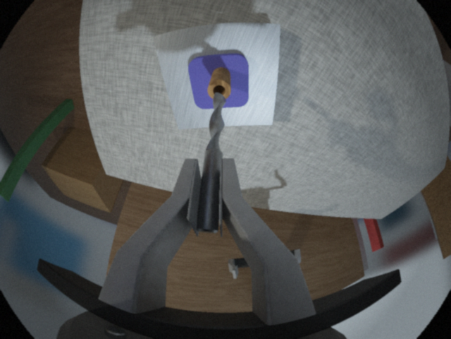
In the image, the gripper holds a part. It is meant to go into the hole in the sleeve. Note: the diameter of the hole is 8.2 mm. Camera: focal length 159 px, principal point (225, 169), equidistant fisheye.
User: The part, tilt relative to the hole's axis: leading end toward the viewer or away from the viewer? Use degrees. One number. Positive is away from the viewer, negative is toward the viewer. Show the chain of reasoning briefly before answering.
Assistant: If it were straight, the part would be seen about 25° from end-on
It's seen about 36° from end-on
Its rear end leans 36 - 25 = 11° away from the viewer, so its leading end points toward the viewer
Answer: -11
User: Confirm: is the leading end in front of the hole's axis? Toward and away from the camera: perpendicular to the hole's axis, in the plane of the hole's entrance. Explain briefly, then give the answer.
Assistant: Leading end at (220, 96), hole at (219, 90)
Gap along the axis ≈ 11.5 mm
Pushed straight in, it lands at (220, 89)
Its miss has a component of 1.5 px toward the viewer
Scale that way ≈ 1.36 px/mm
Offset = 1.5 / 1.36 = 1.1 mm
Answer: Yes
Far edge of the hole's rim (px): (218, 96)
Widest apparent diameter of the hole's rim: 12 px
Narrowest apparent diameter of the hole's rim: 11 px
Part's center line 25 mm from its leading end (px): (216, 125)
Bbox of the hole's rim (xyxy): [212, 85, 225, 96]
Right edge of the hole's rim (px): (225, 91)
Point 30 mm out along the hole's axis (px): (216, 113)
